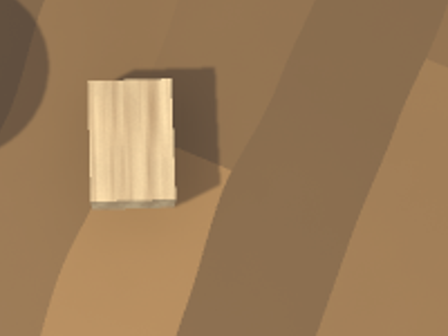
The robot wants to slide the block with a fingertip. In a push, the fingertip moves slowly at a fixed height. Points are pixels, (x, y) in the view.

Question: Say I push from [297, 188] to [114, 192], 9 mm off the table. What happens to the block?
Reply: It slides, and turns clockwise by about 45° (seen from above).

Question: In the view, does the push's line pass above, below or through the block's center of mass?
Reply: Below it

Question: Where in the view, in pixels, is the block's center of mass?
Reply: [131, 144]

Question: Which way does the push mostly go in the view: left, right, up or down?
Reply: left
